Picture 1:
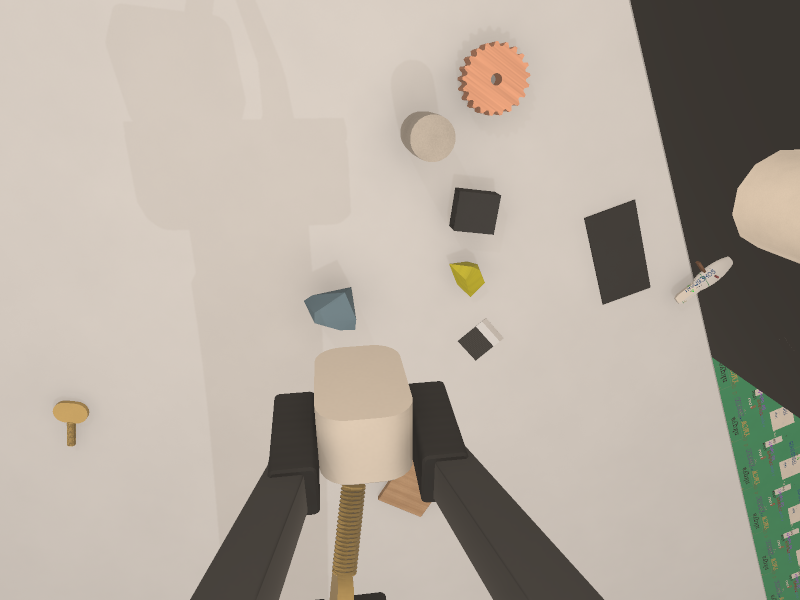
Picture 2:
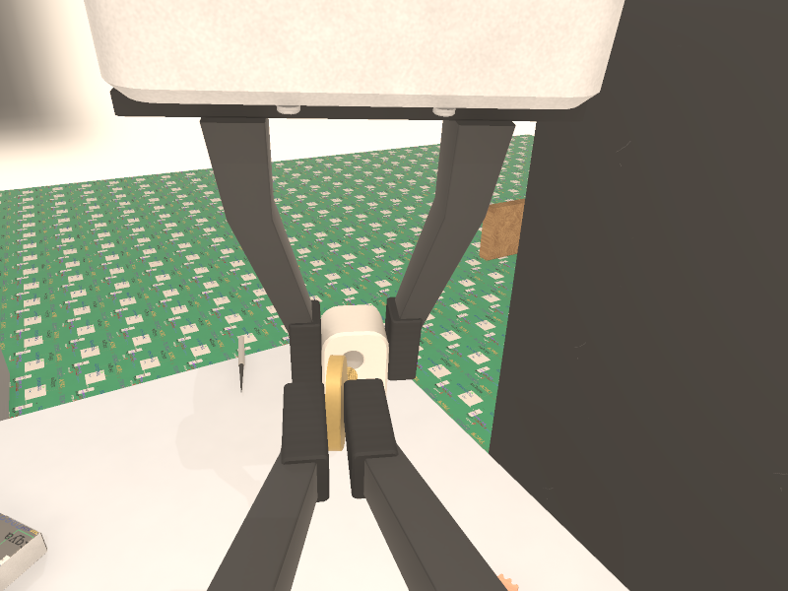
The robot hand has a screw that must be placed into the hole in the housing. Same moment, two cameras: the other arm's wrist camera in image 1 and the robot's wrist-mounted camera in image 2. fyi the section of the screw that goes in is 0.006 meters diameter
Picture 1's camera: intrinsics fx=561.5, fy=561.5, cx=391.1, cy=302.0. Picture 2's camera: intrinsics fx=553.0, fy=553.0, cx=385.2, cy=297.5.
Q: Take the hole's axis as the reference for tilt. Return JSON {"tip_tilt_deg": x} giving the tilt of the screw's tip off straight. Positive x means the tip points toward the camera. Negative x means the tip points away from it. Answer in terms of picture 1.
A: {"tip_tilt_deg": -24}
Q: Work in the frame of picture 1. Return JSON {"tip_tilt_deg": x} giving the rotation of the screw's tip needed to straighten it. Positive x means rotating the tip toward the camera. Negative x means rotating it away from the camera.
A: {"tip_tilt_deg": 24}
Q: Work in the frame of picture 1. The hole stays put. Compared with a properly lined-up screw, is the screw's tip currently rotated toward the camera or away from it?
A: The tip is rotated 24° away from the camera.
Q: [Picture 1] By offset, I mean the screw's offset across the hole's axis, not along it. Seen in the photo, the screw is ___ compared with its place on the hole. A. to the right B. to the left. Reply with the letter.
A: B
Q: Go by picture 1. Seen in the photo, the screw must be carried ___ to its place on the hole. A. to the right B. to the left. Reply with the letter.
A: A
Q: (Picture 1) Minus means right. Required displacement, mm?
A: -2.0 mm
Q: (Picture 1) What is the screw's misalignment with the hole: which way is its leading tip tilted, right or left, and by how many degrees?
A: Right, 9 degrees
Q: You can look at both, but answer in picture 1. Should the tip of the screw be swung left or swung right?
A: It should be swung left.
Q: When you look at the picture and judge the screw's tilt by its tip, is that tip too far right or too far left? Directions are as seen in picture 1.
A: The tip is too far right.
